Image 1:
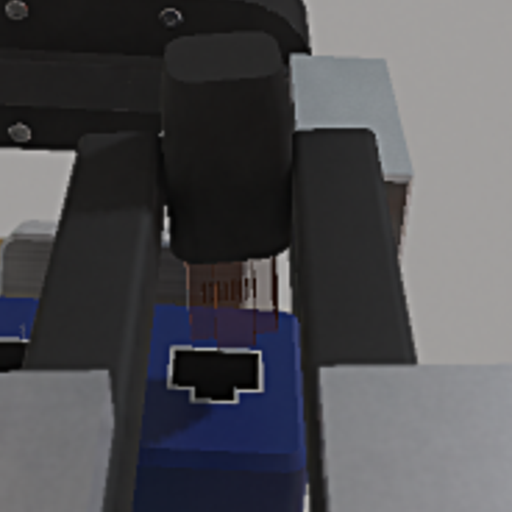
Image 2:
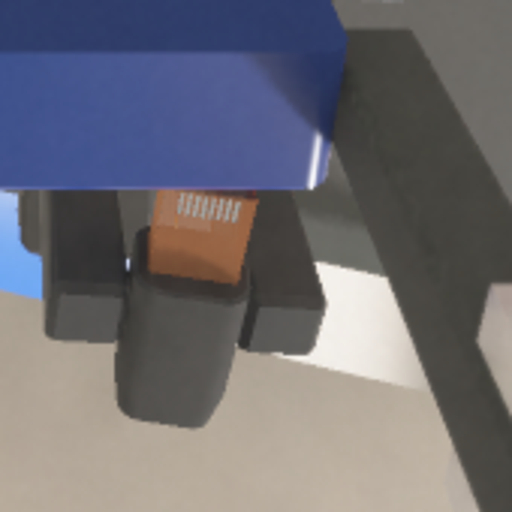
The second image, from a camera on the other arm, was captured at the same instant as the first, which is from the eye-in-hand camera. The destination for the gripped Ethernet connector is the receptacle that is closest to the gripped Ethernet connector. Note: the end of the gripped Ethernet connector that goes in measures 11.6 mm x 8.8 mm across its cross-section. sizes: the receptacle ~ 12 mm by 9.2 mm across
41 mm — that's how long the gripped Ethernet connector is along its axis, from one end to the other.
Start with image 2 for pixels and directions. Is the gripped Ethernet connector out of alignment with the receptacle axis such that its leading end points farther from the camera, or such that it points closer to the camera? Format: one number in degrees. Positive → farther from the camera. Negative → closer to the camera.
-1

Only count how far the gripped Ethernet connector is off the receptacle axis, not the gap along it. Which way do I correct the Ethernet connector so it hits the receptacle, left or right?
left

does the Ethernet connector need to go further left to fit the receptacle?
yes

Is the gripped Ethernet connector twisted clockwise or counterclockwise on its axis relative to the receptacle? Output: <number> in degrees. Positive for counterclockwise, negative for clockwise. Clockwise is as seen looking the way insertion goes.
7

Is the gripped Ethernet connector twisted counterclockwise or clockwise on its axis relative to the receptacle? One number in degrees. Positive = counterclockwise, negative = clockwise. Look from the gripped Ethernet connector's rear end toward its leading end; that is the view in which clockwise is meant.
7

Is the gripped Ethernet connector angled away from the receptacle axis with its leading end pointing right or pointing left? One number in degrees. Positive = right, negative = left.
5
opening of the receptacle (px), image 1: (215, 369)
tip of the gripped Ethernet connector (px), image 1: (232, 319)
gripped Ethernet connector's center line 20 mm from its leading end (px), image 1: (228, 200)
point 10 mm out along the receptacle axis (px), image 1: (219, 312)
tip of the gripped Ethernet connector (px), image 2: (210, 176)
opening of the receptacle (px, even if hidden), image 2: (201, 120)
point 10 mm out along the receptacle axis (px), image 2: (195, 182)
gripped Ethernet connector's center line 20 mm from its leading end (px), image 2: (186, 286)
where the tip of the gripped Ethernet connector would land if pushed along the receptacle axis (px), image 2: (216, 121)
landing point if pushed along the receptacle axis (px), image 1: (229, 369)

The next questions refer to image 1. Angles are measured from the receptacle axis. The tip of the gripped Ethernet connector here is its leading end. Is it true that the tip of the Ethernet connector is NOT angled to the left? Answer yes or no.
yes
